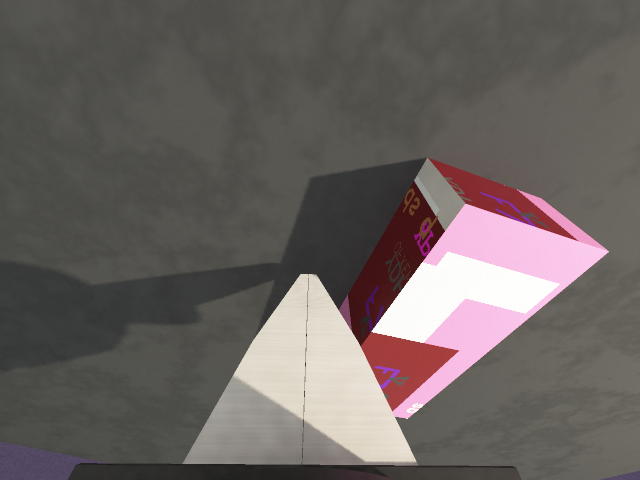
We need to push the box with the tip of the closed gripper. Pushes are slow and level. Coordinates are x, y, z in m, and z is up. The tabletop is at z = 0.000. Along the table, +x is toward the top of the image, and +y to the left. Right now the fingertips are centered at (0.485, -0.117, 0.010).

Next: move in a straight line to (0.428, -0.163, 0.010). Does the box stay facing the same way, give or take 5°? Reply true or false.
false

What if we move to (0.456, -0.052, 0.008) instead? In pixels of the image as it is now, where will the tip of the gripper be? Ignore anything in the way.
(180, 318)

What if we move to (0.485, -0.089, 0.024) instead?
(236, 304)
